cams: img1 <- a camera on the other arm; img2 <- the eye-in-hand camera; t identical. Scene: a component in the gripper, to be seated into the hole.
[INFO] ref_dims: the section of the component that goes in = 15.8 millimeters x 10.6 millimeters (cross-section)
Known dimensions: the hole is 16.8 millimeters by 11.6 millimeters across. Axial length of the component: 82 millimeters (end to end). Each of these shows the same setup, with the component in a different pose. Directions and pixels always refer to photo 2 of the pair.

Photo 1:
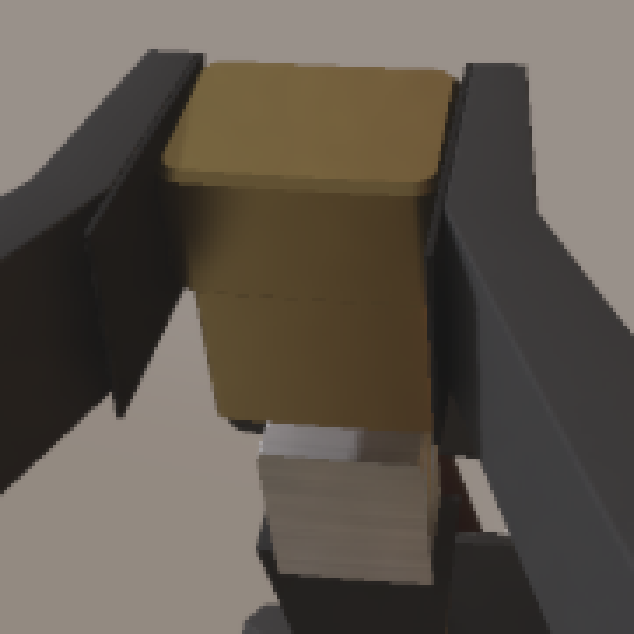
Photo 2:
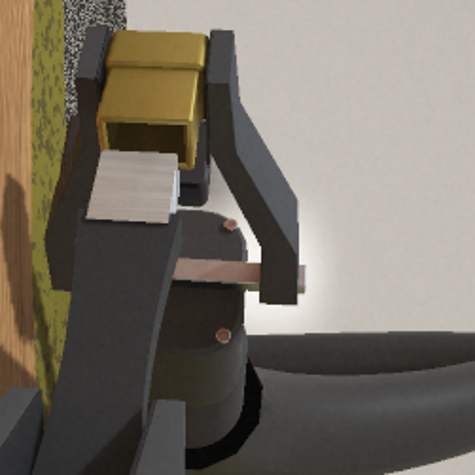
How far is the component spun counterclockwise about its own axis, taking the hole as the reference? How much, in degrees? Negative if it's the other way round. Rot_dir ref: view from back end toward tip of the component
0
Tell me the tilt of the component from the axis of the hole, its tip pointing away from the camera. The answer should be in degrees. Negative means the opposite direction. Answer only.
0
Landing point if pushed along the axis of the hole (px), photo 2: (145, 144)
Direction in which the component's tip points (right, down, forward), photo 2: [0.07, -0.79, 0.61]

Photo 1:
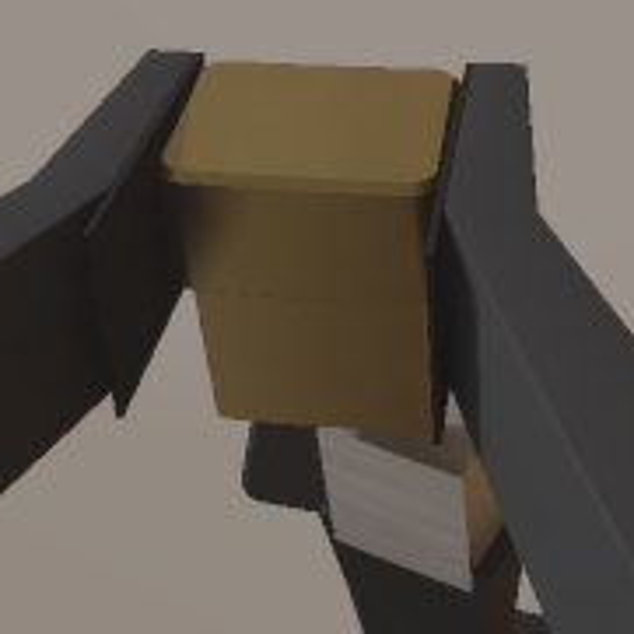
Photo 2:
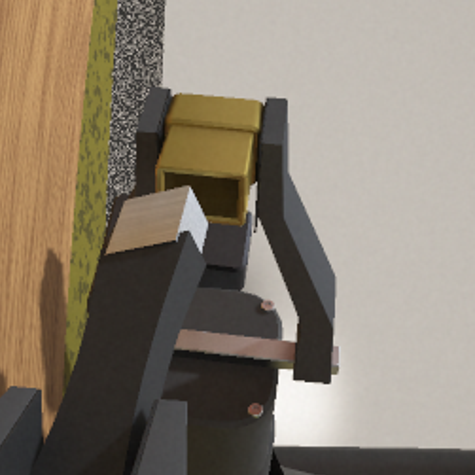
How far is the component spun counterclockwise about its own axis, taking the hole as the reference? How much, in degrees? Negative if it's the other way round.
+22
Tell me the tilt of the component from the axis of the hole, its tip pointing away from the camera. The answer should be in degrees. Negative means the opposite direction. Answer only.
+2
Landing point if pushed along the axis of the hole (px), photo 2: (172, 191)
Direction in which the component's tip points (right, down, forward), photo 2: [0.13, -0.65, 0.75]

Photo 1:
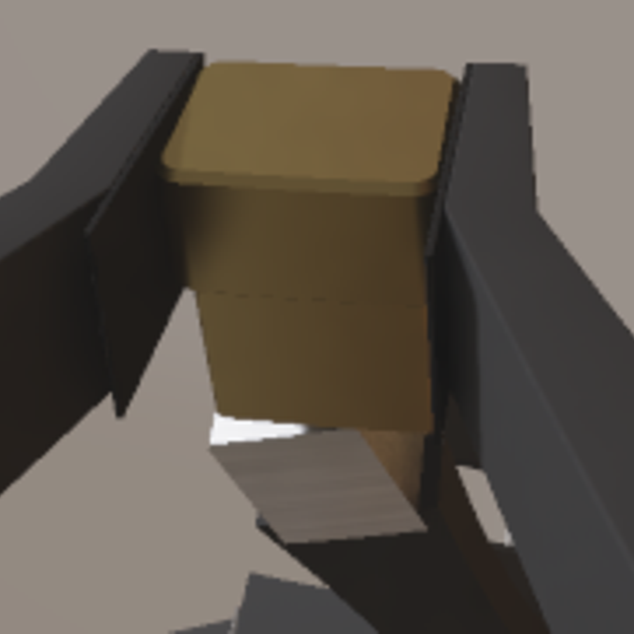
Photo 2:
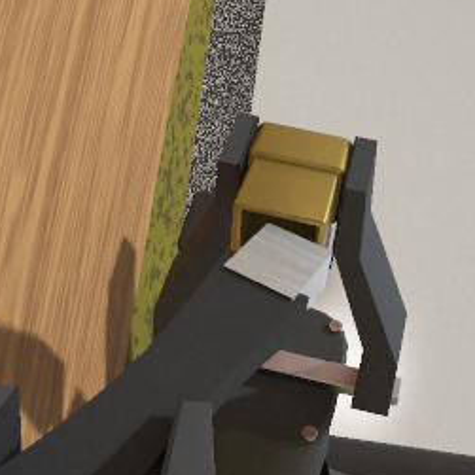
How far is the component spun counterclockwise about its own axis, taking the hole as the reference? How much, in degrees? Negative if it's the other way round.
0
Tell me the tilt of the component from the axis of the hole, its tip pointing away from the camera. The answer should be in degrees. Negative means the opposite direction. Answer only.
+7
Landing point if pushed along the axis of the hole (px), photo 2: (301, 242)
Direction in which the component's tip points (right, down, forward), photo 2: [0.54, -0.48, 0.69]

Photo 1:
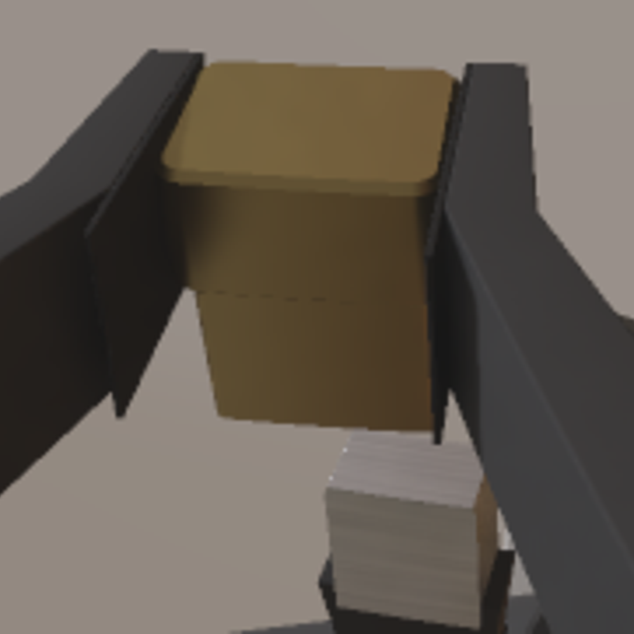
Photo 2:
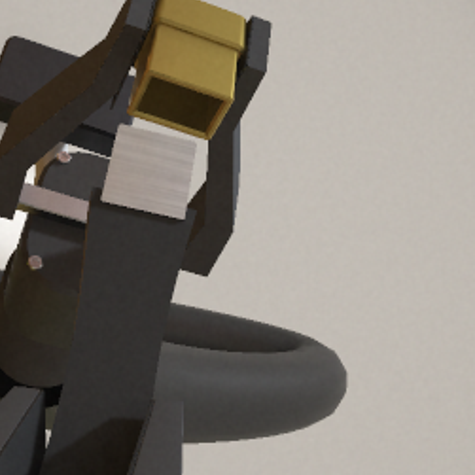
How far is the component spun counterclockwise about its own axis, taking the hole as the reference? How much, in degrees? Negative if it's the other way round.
+7
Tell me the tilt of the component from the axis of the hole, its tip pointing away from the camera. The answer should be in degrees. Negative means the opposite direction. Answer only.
-6
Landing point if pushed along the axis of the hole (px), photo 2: (165, 85)
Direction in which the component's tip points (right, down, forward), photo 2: [0.11, -0.86, 0.50]
